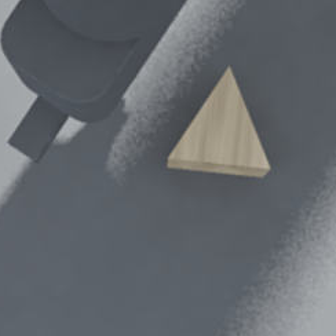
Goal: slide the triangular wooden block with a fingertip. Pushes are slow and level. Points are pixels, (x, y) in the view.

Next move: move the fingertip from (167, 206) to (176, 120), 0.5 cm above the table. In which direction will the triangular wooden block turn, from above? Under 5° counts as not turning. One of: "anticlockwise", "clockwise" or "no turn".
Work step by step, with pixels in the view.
In the view, it goes mostly up.
The center of mass is at (220, 136).
The push's line passes left of the center of mass.
Pushing up, left of the center of mass, turns it clockwise.
Answer: clockwise
